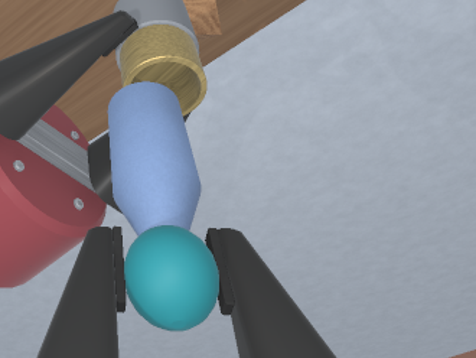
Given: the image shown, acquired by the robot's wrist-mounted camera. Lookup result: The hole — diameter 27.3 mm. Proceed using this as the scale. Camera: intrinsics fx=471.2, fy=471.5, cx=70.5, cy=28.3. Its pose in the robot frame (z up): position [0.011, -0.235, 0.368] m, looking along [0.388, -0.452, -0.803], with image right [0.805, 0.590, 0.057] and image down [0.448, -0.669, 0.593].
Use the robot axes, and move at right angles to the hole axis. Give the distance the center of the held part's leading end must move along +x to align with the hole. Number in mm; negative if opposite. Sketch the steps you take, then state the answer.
Move right ≈ 9.0 mm, along [0.65, 0.76, 0.07]
Move to the far side ≈ 2.9 mm, along [0.75, -0.65, 0.08]
x: 9.0 × 0.65 + 2.9 × 0.75 = 8.0 mm
Answer: +8.0

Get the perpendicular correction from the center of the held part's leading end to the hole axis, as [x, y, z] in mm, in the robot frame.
[8.1, 4.9, 0.9]

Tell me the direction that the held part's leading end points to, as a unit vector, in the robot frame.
[0.13, -0.04, -0.99]

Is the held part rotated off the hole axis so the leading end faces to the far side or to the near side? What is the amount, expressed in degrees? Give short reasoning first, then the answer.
If it were straight, the held part would be seen about 43° from end-on
It's seen about 41° from end-on
Its tail end leans 43 - 41 = 2° to the near side, so its leading end points to the far side
Answer: 2 degrees to the far side

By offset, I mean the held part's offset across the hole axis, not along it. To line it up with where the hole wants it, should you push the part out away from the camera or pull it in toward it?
Push out

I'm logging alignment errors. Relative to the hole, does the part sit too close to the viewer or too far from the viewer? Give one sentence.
It sits too close to the viewer.

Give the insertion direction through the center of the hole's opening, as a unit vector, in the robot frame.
[0.11, 0.00, -0.99]
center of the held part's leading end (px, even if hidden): (143, 109)
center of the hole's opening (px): (164, 90)
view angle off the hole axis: 41 degrees
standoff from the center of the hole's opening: 11.9 mm
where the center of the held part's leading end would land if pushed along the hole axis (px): (140, 88)
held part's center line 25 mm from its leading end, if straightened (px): (151, 163)
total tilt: 2 degrees
